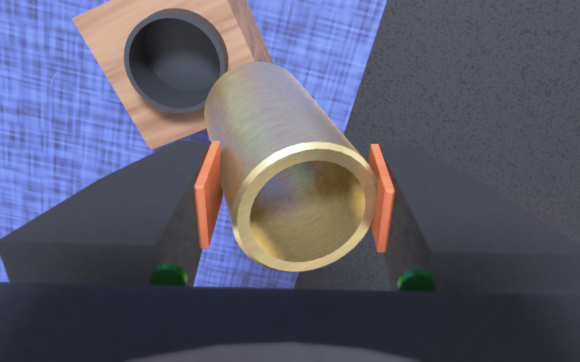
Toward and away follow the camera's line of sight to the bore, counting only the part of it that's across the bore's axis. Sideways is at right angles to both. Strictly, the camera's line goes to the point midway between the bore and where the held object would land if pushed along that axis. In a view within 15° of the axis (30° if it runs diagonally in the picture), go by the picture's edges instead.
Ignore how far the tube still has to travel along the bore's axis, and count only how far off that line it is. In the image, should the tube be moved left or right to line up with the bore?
Left

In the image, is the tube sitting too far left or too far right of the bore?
Right

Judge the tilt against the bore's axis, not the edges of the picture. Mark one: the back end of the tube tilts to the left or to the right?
right

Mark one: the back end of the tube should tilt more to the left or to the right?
left

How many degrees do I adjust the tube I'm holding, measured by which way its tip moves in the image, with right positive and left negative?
13.6°
